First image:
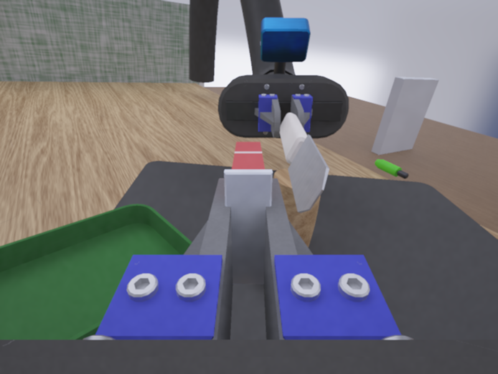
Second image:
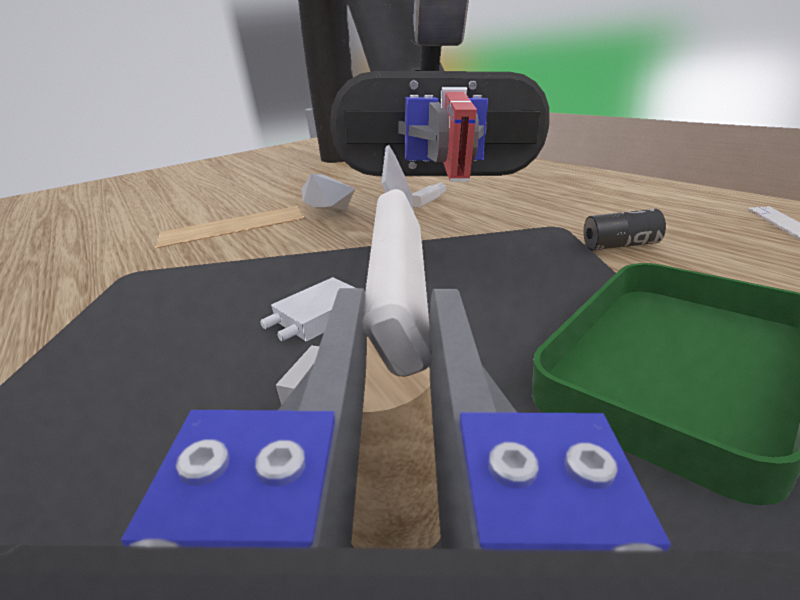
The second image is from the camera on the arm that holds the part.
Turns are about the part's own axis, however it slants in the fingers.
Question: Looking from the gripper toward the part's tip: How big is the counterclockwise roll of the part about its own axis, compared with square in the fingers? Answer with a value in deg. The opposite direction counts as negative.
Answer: 25
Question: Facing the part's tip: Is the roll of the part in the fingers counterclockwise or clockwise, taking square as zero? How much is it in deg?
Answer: 25° clockwise
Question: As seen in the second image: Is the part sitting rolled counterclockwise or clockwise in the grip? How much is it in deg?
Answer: 25° counterclockwise
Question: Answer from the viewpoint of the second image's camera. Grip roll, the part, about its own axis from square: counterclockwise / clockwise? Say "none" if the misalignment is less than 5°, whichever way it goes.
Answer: Counterclockwise
